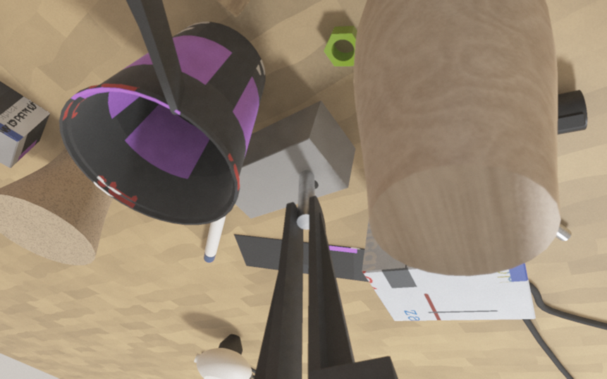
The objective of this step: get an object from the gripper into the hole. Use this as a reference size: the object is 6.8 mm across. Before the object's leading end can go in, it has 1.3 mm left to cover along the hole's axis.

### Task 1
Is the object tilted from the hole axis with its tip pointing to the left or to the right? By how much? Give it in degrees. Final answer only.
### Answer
8.0 degrees left

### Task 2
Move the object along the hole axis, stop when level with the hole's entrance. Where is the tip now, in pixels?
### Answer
(307, 175)

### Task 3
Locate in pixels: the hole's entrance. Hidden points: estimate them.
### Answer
(310, 184)

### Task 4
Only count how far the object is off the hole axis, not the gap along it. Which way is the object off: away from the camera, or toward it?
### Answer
toward

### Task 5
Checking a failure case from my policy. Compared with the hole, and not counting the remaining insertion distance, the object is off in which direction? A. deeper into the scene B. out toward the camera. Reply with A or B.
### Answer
B

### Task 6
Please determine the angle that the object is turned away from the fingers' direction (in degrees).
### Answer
0.0

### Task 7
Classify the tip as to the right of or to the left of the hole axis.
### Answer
left

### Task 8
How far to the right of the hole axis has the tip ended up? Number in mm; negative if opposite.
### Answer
-2.6

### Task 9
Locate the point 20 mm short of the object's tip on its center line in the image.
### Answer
(306, 202)

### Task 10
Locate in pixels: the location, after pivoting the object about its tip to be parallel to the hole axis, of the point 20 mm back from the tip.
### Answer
(296, 211)

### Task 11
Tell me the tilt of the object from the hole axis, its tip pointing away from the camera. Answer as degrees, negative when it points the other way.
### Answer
17.5

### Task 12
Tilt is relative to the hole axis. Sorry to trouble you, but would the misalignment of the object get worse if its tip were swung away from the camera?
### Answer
Yes
